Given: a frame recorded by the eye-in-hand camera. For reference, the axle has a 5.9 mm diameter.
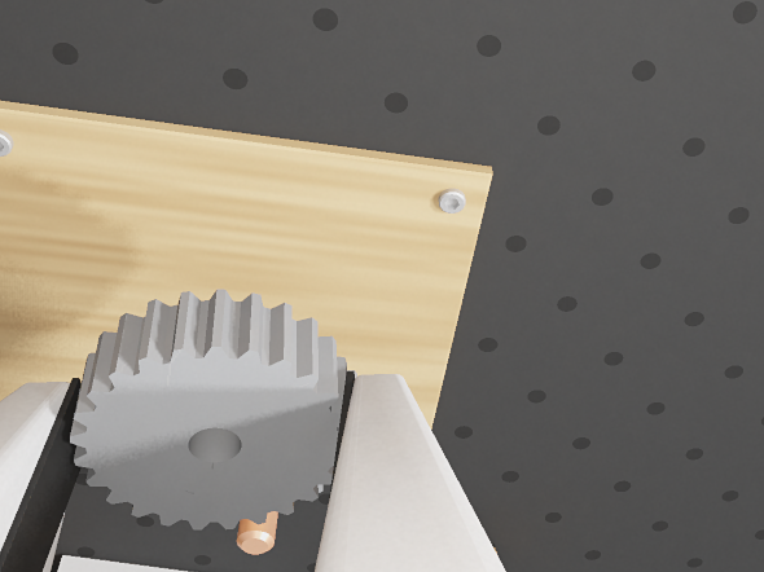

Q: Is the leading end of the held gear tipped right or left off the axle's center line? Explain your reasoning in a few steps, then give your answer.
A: Leading end at (219, 386)
10 mm back along its center line: (214, 447)
If it were straight, that would be at (207, 447)
The difference has a component of 7.4 px right
At about 8.59 px/mm, that's 7.4 / 8.59 = 0.9 mm
Its back end leans asin(0.9 / 10) = 5° that way, so its leading end points left
=> Left
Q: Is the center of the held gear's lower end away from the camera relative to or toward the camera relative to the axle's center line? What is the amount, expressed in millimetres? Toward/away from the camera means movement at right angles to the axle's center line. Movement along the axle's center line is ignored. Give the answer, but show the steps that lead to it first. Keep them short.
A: Leading end at (219, 386), axle at (254, 546)
Gap along the axis ≈ 8.2 mm
Pushed straight on, it lands at (228, 341)
Its miss has a component of 199.1 px toward the camera
Scale that way ≈ 4.51 px/mm
Offset = 199.1 / 4.51 = 44.1 mm
=> Toward, 44.1 mm
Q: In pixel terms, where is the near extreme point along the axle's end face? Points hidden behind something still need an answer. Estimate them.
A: (256, 538)
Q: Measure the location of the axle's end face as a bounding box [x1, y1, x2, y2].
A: [241, 538, 268, 554]
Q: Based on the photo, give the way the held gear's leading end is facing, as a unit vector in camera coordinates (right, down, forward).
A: [-0.15, -0.61, 0.78]
